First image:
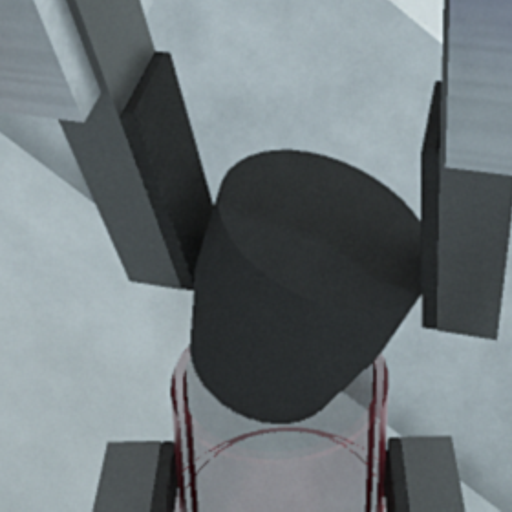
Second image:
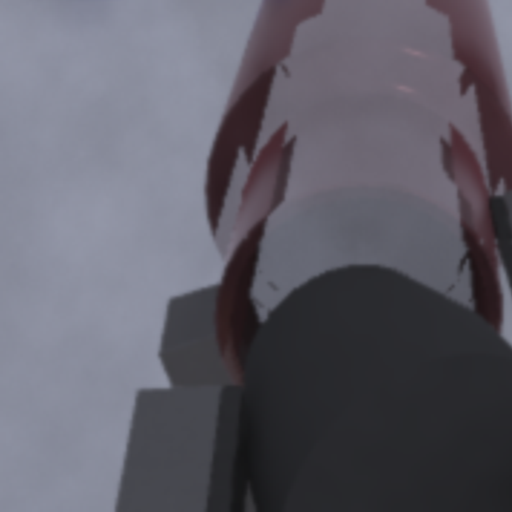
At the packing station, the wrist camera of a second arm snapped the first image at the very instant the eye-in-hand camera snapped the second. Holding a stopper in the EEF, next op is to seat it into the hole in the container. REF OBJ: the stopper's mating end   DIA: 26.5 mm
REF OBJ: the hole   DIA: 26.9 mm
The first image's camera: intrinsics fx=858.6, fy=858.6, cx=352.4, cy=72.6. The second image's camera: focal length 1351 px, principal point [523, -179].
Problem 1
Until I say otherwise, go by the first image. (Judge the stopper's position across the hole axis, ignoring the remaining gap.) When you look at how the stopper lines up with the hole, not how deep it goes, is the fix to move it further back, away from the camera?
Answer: Yes

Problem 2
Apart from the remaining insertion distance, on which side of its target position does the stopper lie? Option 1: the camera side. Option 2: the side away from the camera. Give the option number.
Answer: 1

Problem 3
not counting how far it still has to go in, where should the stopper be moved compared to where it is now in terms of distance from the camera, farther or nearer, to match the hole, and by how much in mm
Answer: farther, 1.5 mm

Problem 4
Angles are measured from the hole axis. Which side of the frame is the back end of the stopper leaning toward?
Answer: Right

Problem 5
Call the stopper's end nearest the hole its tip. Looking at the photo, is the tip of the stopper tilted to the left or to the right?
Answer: To the left.

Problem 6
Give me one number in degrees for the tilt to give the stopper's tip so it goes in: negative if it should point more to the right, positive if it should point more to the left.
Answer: -20°

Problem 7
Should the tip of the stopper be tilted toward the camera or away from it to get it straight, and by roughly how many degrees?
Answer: Toward the camera, 7°

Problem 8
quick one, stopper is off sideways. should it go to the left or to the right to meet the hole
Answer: to the right

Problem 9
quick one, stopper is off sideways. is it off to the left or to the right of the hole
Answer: to the left
